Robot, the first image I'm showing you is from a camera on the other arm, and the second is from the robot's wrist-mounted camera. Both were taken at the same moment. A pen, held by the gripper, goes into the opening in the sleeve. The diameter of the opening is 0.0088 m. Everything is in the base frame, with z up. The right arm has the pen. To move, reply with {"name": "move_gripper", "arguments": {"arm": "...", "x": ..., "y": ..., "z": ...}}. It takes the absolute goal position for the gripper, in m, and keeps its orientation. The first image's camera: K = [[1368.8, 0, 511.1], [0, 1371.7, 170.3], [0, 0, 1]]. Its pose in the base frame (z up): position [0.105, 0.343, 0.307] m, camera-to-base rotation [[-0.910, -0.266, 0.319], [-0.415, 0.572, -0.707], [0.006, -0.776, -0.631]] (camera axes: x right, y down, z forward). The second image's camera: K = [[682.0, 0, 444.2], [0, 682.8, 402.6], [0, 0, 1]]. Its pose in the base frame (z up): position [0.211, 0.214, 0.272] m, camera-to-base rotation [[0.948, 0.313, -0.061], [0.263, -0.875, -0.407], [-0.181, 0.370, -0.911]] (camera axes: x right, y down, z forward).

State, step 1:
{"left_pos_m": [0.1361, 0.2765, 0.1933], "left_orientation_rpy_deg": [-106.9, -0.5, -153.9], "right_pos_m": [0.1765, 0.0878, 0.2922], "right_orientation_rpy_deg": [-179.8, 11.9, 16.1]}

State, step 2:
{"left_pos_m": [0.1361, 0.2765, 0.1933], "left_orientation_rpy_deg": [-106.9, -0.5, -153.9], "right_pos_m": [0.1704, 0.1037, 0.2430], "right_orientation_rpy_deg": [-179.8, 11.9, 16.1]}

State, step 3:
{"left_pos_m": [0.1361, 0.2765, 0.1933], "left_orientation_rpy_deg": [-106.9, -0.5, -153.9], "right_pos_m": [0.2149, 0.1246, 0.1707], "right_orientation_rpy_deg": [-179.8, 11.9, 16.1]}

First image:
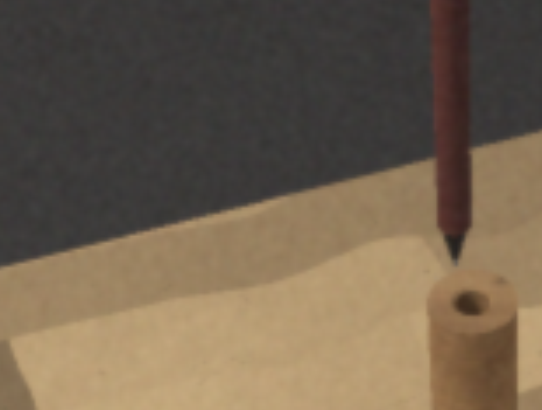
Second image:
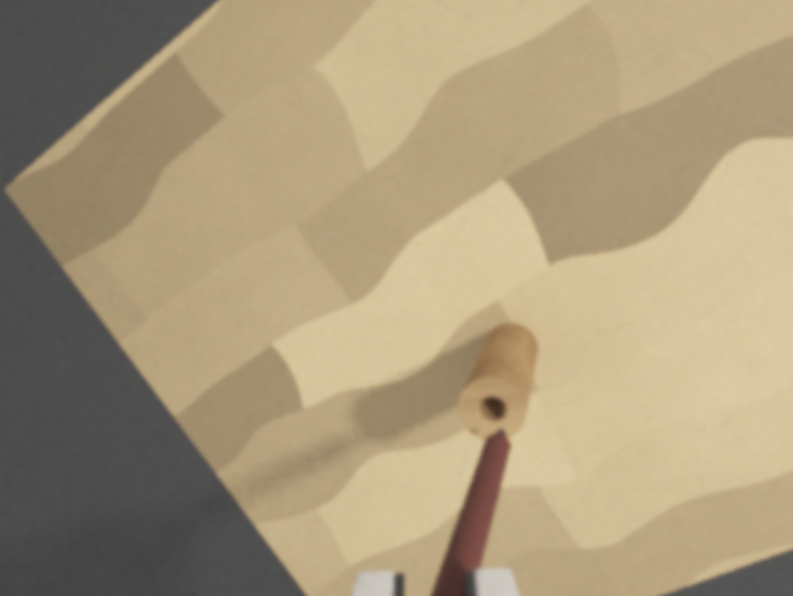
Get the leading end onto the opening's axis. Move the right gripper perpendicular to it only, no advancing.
{"name": "move_gripper", "arguments": {"arm": "right", "x": 0.2100, "y": 0.1252, "z": 0.1707}}
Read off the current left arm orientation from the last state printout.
[-106.9, -0.5, -153.9]
